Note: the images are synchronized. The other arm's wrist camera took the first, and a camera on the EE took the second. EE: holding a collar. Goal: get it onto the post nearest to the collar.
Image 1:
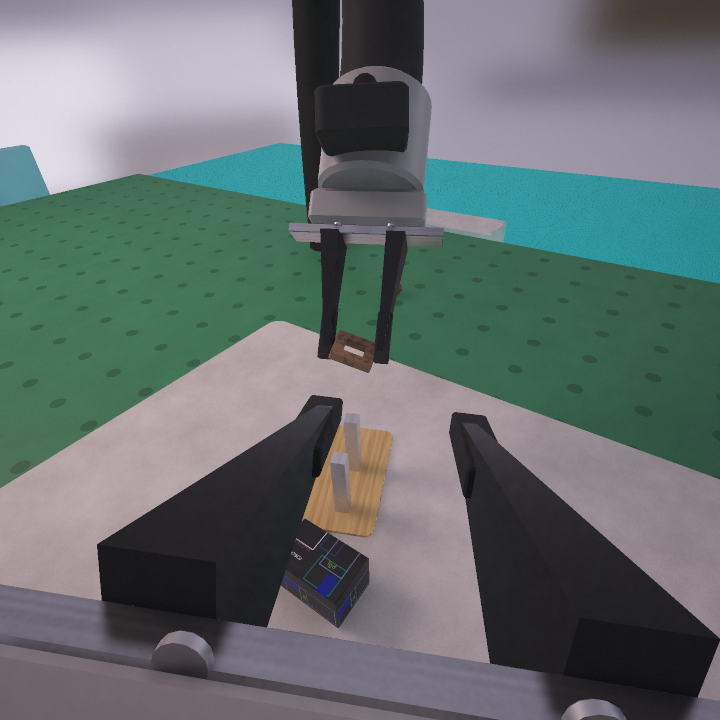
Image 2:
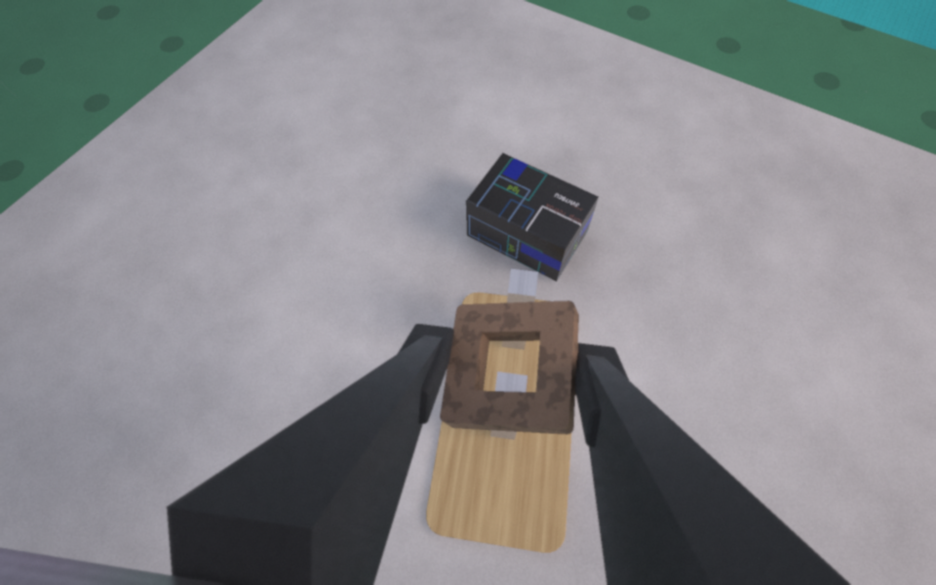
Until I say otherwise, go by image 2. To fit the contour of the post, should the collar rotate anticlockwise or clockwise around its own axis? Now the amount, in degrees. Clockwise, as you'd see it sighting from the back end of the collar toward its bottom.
Clockwise, 1°
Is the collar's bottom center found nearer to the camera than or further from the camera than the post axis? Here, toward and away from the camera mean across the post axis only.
Nearer
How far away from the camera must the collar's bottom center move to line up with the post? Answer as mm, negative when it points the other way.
+10
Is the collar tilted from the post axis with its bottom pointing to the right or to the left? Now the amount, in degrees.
Right, 19°
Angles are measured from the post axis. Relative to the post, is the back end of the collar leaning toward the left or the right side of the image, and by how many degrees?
Toward the left side, 19 degrees
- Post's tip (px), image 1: (351, 418)
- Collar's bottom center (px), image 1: (352, 354)
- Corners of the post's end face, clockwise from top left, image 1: (346, 412), (359, 414), (356, 423), (343, 421)
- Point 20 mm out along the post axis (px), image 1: (350, 395)
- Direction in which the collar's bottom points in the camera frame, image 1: [-0.30, 0.74, 0.60]
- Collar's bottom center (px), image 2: (514, 369)
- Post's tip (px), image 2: (510, 388)
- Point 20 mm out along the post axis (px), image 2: (514, 365)
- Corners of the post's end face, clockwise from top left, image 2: (497, 371), (527, 375), (524, 405), (493, 400)
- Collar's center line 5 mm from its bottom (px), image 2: (508, 361)
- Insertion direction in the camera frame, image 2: [0.02, 0.46, 0.89]
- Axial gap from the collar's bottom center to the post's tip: 46 mm
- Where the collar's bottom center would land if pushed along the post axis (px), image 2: (505, 420)
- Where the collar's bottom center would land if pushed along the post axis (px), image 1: (355, 408)
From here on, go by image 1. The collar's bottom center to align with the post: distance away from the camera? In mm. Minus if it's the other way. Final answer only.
-10
